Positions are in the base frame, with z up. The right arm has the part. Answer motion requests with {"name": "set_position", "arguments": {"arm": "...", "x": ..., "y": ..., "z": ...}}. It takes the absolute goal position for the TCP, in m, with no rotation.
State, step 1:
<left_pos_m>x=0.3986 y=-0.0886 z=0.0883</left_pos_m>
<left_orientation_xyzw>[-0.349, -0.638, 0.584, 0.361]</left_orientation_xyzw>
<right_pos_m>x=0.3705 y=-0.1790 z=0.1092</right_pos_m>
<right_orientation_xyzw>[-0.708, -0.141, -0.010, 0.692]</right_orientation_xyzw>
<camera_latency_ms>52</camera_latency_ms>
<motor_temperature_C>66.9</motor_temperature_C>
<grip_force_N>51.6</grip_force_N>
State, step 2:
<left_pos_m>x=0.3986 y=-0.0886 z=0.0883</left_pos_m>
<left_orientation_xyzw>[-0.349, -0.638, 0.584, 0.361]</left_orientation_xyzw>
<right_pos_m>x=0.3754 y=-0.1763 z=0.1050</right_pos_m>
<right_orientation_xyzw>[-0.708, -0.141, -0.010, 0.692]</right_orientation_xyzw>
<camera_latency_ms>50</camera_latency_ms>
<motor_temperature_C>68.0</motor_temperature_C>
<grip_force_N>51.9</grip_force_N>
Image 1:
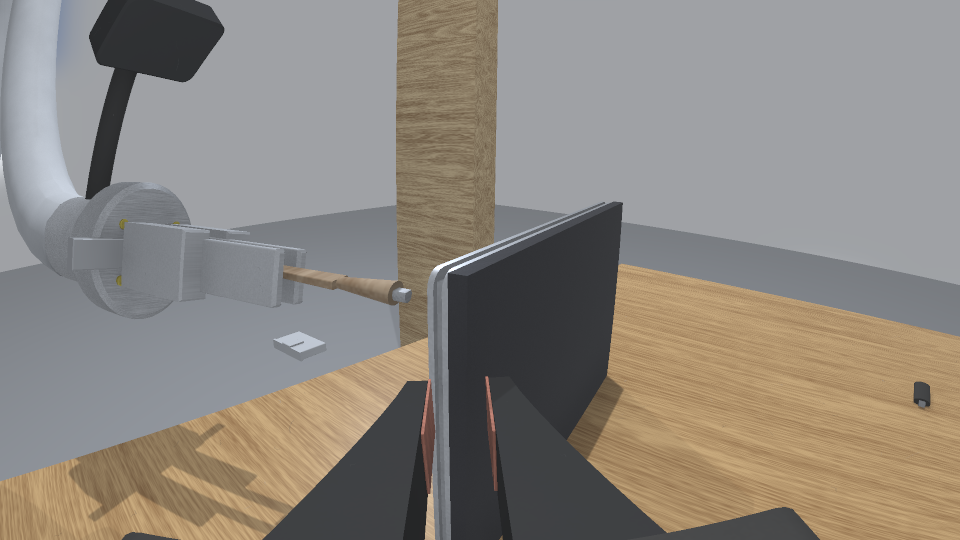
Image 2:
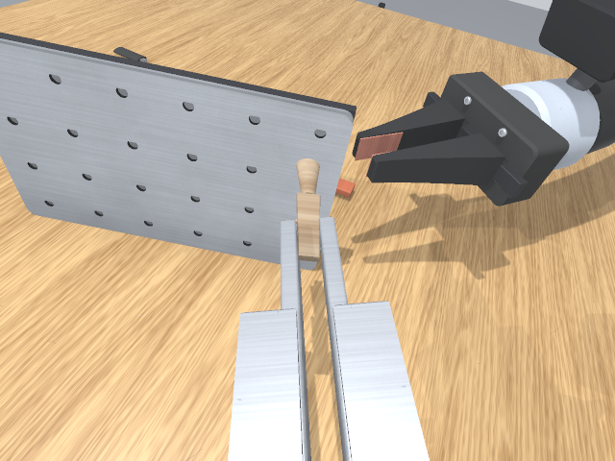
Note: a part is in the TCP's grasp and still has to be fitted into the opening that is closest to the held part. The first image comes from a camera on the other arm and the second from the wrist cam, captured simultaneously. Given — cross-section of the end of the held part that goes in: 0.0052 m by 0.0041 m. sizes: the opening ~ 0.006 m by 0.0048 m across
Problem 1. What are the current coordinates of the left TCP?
x=0.3986 y=-0.0886 z=0.0883
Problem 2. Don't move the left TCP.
{"name": "set_position", "arguments": {"arm": "left", "x": 0.3986, "y": -0.0886, "z": 0.0883}}
